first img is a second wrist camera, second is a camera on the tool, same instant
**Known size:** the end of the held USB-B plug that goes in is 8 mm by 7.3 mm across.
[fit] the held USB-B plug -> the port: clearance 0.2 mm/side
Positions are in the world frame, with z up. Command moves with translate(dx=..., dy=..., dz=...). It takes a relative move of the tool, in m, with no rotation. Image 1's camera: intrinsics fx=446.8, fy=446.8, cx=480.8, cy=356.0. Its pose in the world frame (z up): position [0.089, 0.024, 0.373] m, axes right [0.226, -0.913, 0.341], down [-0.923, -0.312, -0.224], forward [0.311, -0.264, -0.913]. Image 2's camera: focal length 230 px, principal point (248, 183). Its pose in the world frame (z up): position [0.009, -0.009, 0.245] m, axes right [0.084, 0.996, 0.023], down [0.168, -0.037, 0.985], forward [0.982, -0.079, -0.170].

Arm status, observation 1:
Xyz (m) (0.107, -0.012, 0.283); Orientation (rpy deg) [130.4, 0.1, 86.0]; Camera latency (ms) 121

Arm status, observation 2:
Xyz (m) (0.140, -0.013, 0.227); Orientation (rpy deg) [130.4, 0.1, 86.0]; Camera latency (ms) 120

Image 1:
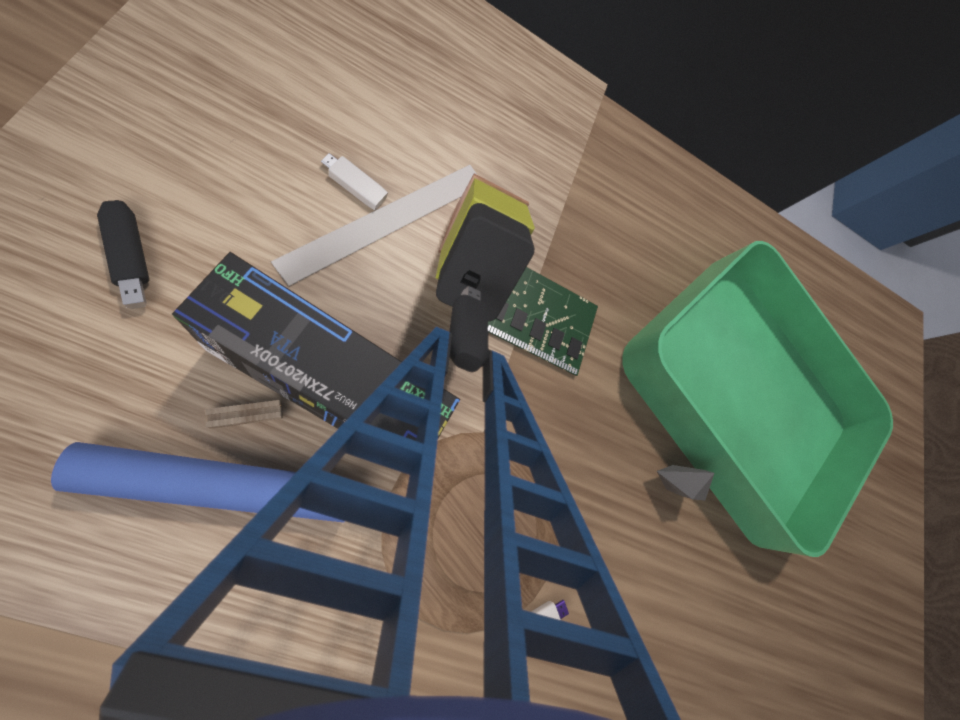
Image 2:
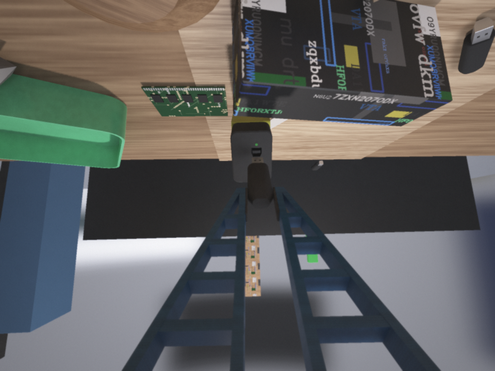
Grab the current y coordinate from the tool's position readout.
-0.013 m
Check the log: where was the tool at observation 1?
(0.107, -0.012, 0.283)
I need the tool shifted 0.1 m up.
translate(dx=0.000, dy=0.000, dz=0.100)
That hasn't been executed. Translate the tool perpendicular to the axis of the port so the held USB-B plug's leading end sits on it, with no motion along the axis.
translate(dx=0.000, dy=0.000, dz=0.000)
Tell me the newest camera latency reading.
120 ms
